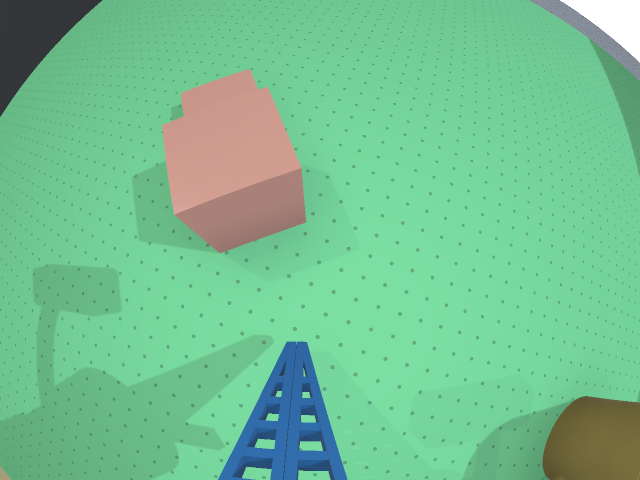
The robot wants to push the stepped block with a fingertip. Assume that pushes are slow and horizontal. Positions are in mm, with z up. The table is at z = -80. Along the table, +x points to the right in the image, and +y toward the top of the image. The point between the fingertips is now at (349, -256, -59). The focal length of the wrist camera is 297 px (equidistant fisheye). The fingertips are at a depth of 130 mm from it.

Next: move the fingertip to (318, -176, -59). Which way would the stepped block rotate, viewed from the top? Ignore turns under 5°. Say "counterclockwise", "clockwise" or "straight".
straight

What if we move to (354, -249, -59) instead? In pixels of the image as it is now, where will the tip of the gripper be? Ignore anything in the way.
(308, 331)
